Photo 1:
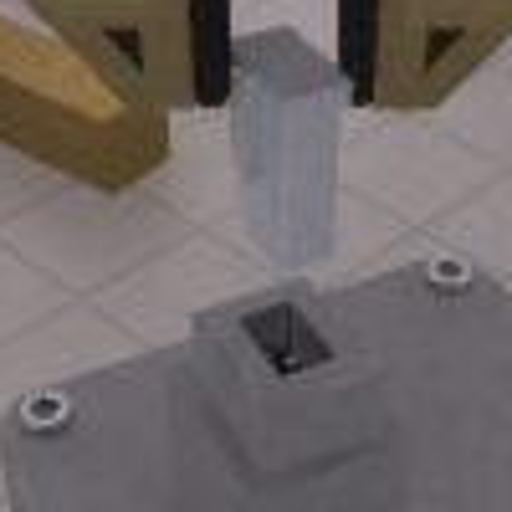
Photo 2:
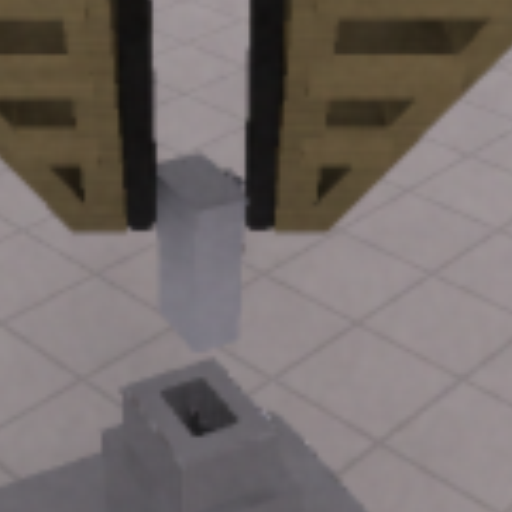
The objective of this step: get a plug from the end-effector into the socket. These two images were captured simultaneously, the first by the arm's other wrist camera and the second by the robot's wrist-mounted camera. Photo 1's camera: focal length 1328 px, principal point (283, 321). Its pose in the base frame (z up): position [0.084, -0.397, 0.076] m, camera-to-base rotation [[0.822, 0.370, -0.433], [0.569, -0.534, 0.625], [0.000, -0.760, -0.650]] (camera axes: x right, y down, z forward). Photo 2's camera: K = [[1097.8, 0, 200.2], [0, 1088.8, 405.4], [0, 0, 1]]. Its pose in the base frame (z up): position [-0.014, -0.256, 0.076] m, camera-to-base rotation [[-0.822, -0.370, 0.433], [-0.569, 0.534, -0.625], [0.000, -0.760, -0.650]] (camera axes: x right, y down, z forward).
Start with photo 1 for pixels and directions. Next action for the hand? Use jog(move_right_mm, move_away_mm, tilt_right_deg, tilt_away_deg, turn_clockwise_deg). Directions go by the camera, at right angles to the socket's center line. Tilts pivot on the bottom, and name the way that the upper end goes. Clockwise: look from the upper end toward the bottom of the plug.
jog(0.0, 0.0, 0, 0, 0)
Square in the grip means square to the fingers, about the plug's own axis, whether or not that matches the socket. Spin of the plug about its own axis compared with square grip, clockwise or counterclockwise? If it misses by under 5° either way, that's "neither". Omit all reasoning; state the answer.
Counterclockwise
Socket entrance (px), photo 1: (285, 337)
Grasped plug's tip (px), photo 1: (285, 240)
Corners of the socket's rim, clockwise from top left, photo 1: (235, 319), (290, 300), (337, 357), (280, 377)
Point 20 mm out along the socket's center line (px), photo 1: (286, 137)
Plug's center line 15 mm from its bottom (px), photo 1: (286, 74)
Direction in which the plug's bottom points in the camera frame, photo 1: [0.00, 0.76, 0.65]
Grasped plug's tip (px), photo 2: (199, 327)
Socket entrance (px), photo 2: (198, 406)
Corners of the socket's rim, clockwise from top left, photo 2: (158, 391), (202, 376), (241, 422), (194, 438)
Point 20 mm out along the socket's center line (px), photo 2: (198, 243)
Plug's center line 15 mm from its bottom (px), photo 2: (198, 192)
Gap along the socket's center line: 10.3 mm
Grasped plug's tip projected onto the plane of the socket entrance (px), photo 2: (199, 406)
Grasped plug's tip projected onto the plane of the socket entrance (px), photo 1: (285, 337)
